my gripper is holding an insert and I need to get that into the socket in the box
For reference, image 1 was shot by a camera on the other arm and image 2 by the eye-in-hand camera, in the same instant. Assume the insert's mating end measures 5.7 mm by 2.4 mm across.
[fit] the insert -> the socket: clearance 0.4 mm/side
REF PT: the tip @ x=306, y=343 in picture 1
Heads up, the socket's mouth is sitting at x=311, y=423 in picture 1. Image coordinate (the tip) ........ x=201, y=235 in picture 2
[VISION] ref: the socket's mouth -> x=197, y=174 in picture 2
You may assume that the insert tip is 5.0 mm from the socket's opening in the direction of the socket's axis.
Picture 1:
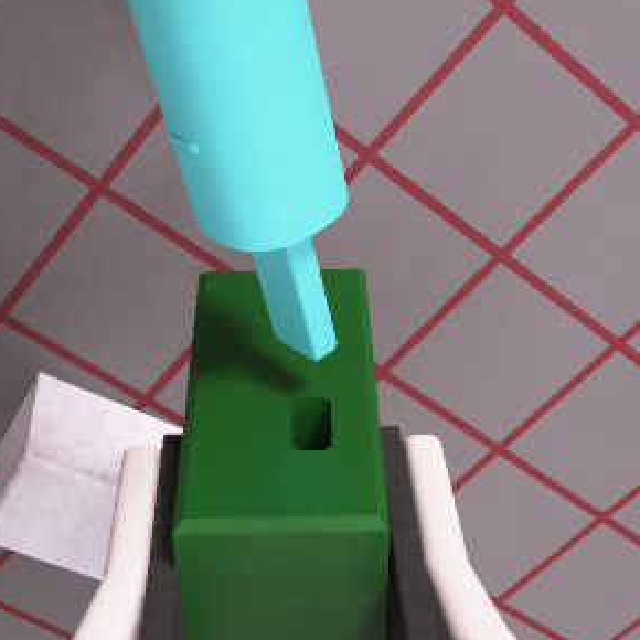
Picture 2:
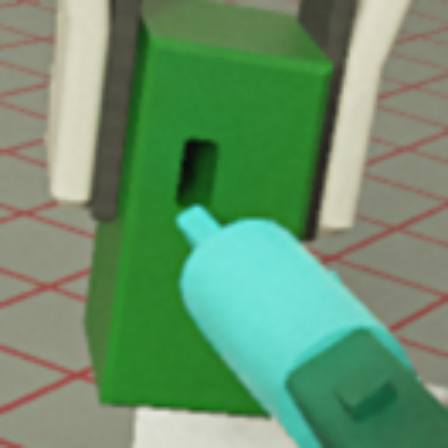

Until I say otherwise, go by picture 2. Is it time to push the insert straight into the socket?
No. Swing the insert's back end 9° to the left and 6° toward the viewer, pivoting on its tip. Twist it 38° clockwise, as seen from its back end. Move the insert 2 mm to the right and 4 mm toward the viewer. Then slide it straight in.
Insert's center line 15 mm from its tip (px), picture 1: x=263, y=178
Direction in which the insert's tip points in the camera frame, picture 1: [0.22, 0.76, 0.61]
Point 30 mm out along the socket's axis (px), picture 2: x=247, y=291
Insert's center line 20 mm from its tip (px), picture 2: x=281, y=323
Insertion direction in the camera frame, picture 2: [-0.31, -0.42, 0.85]
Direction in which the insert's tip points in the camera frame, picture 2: [-0.48, -0.44, 0.76]
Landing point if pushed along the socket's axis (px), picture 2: x=194, y=217
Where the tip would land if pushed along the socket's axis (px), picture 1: x=307, y=392

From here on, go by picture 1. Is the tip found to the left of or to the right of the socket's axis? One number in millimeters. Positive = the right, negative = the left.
0

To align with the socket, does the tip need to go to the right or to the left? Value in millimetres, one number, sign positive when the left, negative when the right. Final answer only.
0

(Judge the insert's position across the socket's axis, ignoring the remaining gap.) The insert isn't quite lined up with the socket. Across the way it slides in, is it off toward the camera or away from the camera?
away

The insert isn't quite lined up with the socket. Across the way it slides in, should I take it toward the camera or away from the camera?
toward
